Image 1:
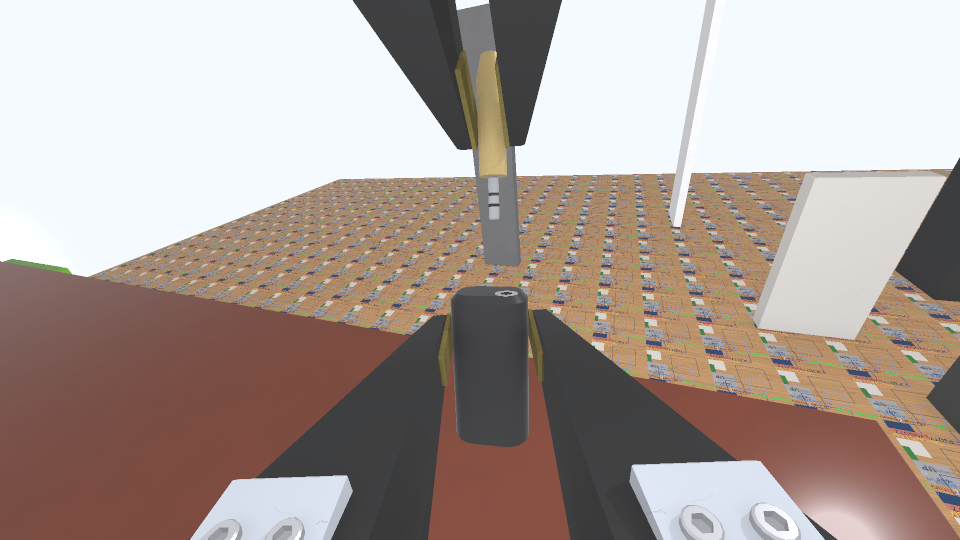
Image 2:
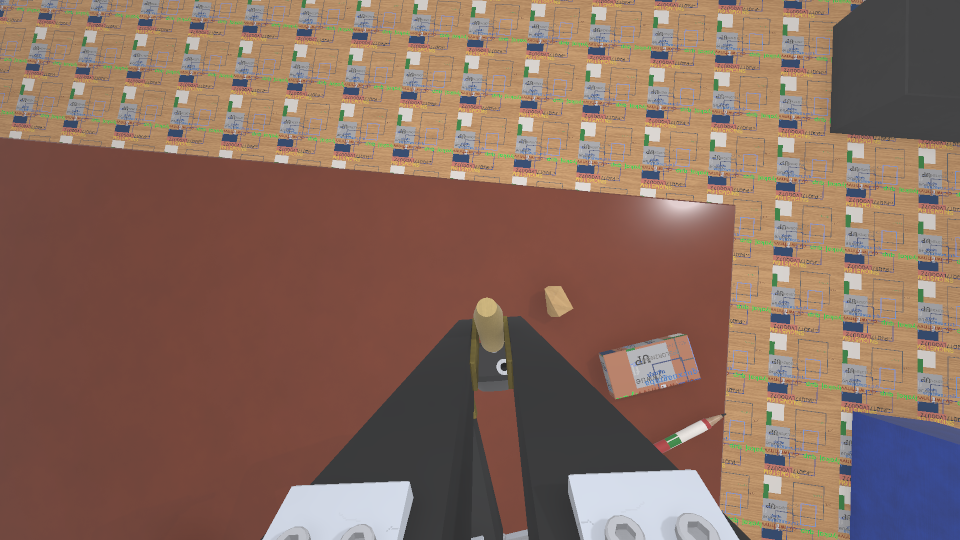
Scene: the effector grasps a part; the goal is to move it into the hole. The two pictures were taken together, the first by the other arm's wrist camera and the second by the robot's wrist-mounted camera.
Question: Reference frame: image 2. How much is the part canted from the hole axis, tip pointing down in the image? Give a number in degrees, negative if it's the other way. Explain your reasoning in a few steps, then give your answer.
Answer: Tip at (494, 349)
50 mm back along its center line: (486, 308)
If it were straight, that would be at (488, 312)
The difference has a component of 5.0 px up in the image
At about 3.31 px/mm, that's 5.0 / 3.31 = 1.5 mm
Its tail end leans asin(1.5 / 50) = 2° that way, so its tip points down in the image
Answer: 2
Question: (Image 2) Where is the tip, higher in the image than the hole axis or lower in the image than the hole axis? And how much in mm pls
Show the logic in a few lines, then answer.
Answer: Tip at (494, 349), hole at (504, 366)
Gap along the axis ≈ 24.2 mm
Pushed straight in, it lands at (495, 359)
Its miss has a component of 7.4 px up in the image
Scale that way ≈ 2.1 px/mm
Offset = 7.4 / 2.1 = 3.5 mm
Answer: higher, 3.5 mm
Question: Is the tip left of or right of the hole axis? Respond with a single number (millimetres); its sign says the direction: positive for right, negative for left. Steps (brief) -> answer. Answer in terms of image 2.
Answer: Tip at (494, 349), hole at (504, 366)
Gap along the axis ≈ 24.2 mm
Pushed straight in, it lands at (495, 359)
Its miss has a component of 8.6 px left
Scale that way ≈ 2.05 px/mm
Offset = 8.6 / 2.05 = 4.2 mm
Answer: -4.2
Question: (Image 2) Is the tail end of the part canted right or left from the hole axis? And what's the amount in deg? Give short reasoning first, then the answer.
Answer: Tip at (494, 349)
50 mm back along its center line: (486, 308)
If it were straight, that would be at (488, 312)
The difference has a component of 1.8 px left
At about 3.45 px/mm, that's 1.8 / 3.45 = 0.5 mm
Its tail end leans asin(0.5 / 50) = 1° that way, so its tip points right
Answer: left, 1°
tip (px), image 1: (494, 219)
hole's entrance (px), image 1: (506, 293)
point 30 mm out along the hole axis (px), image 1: (504, 201)
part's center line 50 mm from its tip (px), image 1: (489, 58)
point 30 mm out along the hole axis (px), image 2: (504, 354)
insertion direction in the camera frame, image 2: [0.07, 0.42, 0.90]
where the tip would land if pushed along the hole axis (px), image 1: (496, 290)
